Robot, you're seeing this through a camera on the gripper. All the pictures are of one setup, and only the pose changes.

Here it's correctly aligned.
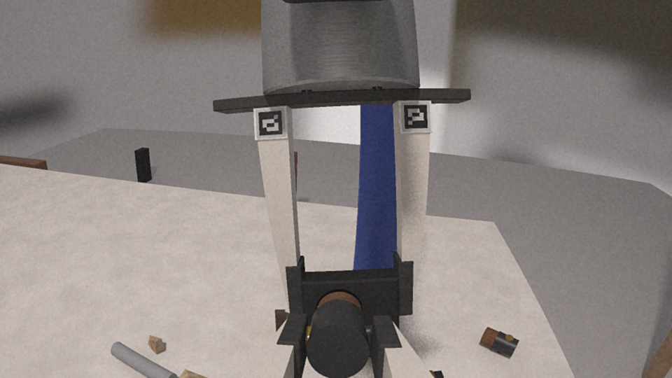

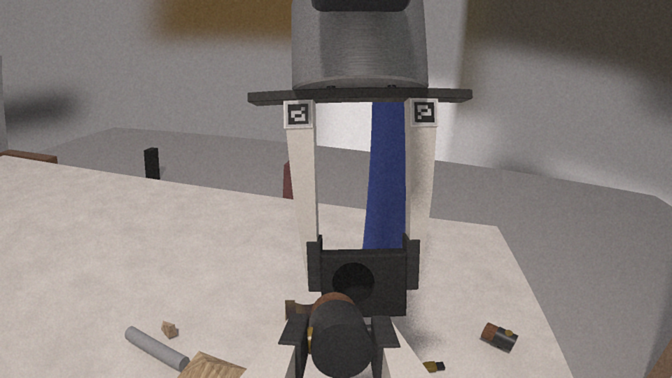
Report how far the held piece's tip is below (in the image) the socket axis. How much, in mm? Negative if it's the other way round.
10

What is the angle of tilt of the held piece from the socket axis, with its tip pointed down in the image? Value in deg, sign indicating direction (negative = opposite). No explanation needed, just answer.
-1

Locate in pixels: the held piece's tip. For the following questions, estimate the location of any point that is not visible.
x=333, y=313

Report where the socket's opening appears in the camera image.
x=353, y=283

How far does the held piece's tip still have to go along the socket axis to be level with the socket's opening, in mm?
Unclear from nearly end-on: about 16 to 39 mm. A look from the side would help.

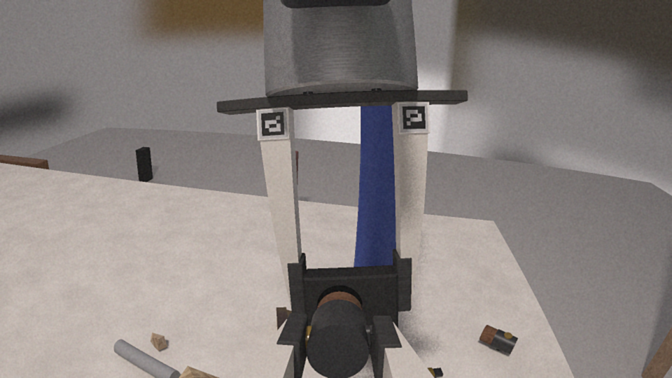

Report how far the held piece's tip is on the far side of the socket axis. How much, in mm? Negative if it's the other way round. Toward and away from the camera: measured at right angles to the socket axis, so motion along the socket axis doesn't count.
0

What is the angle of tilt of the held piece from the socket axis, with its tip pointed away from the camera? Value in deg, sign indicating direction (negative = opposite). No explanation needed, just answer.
0

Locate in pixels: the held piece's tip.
x=339, y=312

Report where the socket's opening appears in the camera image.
x=339, y=307

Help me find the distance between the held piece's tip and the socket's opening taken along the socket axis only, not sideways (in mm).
8

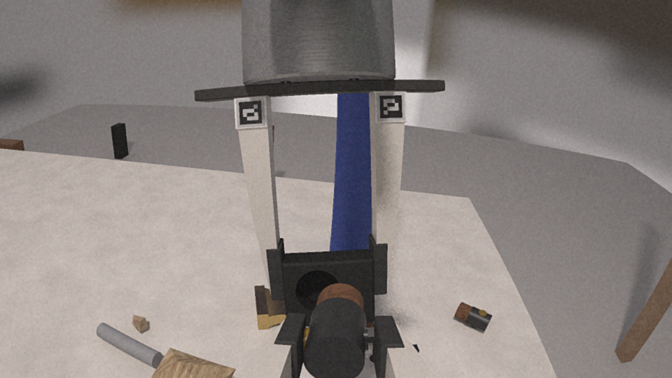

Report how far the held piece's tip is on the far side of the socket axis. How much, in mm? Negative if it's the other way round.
1

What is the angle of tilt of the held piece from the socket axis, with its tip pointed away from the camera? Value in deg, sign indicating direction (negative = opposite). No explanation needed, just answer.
-7

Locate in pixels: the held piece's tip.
x=340, y=302

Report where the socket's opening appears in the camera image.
x=317, y=291

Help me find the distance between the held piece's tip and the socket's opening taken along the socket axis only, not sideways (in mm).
17

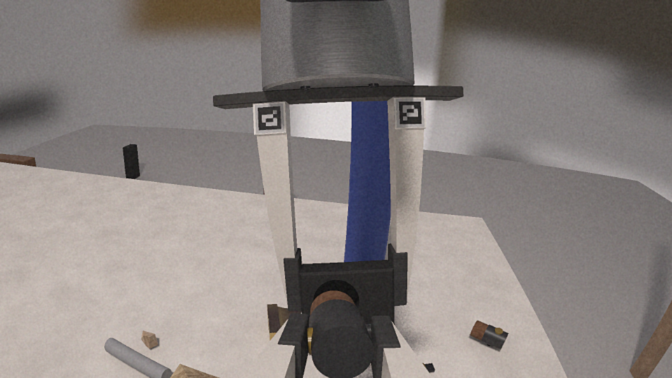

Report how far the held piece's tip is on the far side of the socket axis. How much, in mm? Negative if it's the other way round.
3

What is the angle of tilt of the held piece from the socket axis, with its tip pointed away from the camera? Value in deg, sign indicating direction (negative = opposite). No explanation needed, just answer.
-1

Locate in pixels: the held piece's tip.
x=333, y=311

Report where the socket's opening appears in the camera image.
x=336, y=301

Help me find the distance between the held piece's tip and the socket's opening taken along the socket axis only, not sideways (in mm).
9
